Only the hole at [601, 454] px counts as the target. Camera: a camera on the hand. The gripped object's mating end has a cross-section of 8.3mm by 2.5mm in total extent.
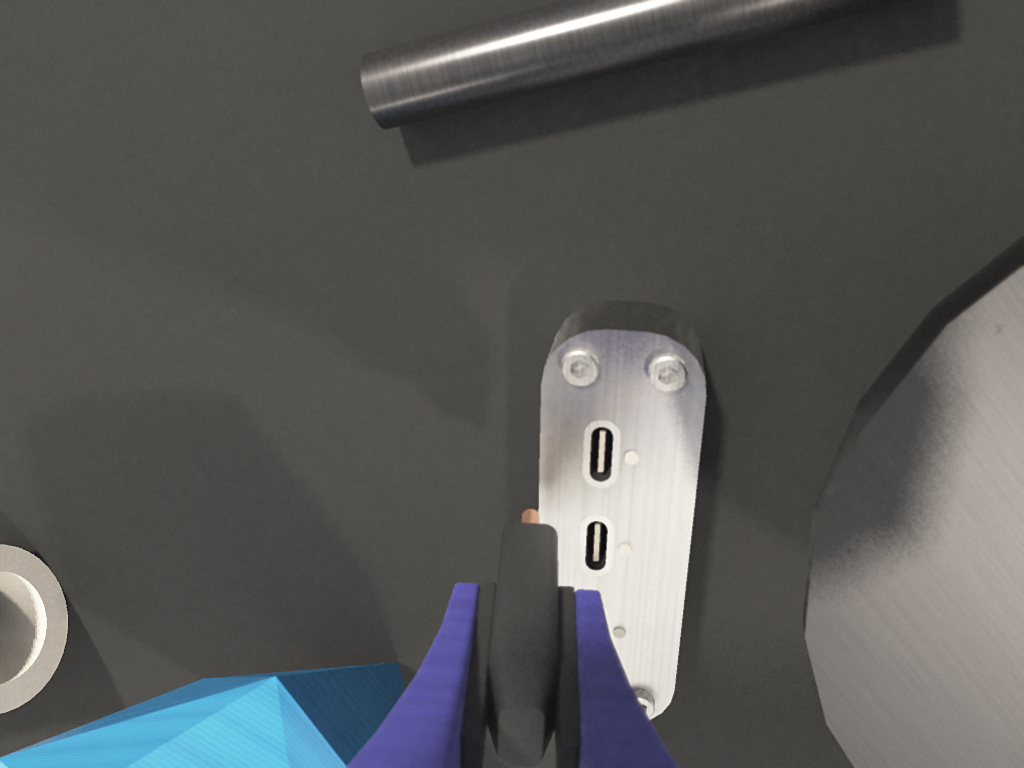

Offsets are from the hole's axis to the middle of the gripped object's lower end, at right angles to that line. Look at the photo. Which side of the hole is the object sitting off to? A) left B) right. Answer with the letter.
A

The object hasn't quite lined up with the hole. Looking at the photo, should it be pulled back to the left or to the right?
It should be pulled back to the right.

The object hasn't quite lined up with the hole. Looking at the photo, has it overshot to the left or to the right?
It has overshot to the left.

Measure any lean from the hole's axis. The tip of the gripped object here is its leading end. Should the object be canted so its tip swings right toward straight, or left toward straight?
Right

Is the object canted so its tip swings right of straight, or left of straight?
Left

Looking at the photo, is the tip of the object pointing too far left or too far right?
It's pointing too far left.

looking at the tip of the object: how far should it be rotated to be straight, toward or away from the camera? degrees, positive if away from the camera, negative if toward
-2°

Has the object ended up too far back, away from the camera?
Yes

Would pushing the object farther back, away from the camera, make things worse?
Yes
